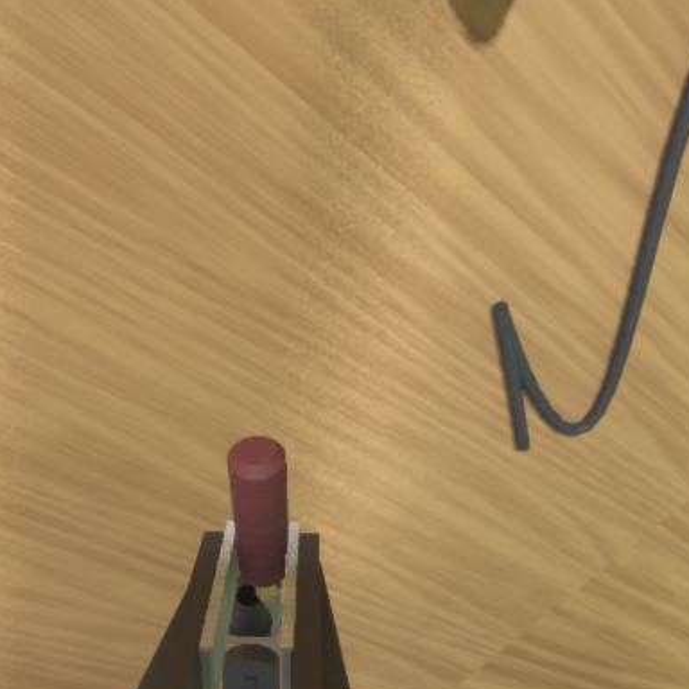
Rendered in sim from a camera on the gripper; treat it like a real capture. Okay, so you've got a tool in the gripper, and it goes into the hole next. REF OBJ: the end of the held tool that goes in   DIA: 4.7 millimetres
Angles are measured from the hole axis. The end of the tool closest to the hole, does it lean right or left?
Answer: It leans right.
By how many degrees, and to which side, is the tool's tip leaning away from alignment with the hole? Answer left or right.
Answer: 3 degrees, right
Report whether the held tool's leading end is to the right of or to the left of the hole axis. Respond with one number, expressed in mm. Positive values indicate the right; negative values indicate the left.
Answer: 4.3
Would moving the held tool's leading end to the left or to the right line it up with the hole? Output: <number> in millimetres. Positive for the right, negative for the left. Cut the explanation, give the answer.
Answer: -4.3
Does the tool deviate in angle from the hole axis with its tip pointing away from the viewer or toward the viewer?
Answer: Away
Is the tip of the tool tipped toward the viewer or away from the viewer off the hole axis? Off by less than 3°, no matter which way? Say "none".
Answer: none
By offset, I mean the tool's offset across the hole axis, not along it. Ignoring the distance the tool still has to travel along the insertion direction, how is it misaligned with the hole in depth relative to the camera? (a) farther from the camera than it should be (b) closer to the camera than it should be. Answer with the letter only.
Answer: b
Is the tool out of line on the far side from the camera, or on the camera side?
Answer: On the camera side, 4.4 mm.
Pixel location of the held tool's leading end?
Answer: (266, 606)
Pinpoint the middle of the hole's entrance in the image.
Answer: (249, 595)
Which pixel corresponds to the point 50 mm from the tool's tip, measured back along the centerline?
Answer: (257, 472)
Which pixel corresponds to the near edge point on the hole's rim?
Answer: (249, 606)
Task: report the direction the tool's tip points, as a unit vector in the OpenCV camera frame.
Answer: [-0.01, 0.76, 0.65]
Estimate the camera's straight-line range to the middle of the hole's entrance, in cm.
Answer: 18.7 cm
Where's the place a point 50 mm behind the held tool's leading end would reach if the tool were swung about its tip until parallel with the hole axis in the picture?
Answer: (271, 465)
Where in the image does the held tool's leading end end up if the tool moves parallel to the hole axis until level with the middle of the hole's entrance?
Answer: (266, 610)
